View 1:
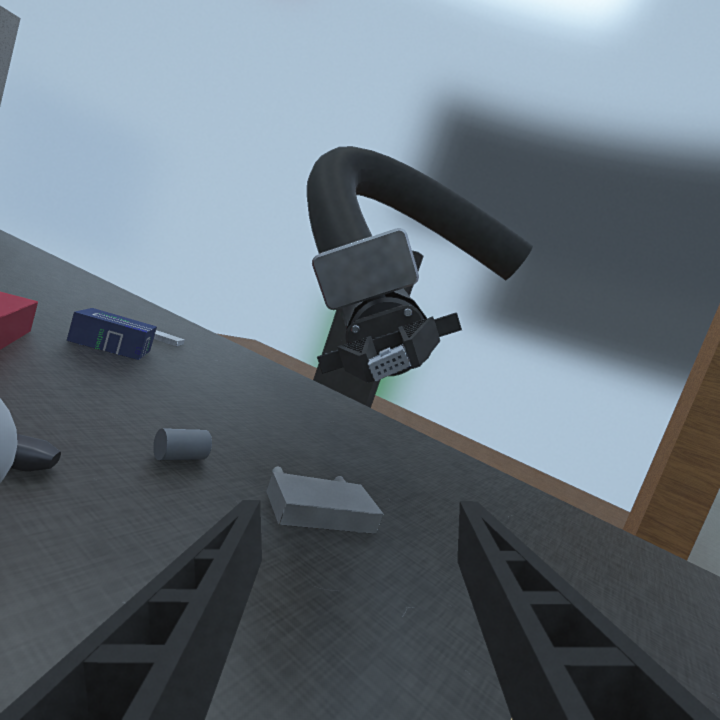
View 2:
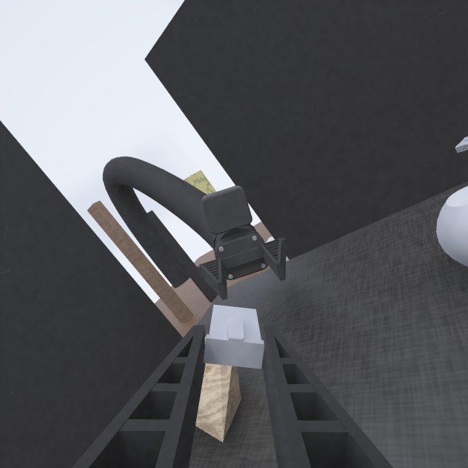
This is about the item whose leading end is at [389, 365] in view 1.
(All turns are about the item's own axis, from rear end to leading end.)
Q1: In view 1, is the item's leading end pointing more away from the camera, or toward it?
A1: Toward
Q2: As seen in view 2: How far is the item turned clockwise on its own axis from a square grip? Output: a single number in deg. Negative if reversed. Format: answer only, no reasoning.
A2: 7
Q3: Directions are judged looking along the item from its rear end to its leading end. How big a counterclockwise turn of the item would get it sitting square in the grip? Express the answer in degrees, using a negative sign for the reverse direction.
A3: 7
